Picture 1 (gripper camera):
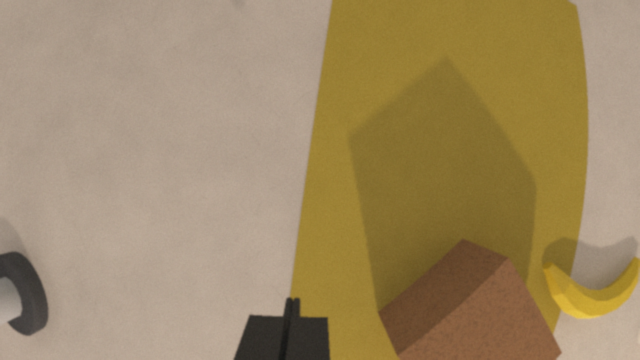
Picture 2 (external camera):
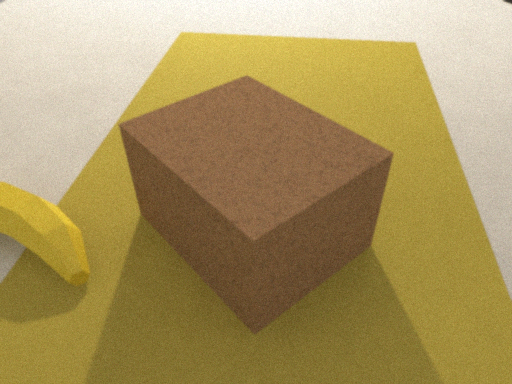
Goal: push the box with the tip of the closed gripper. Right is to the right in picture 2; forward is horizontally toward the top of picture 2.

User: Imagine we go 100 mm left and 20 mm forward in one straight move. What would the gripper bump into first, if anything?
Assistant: Nothing
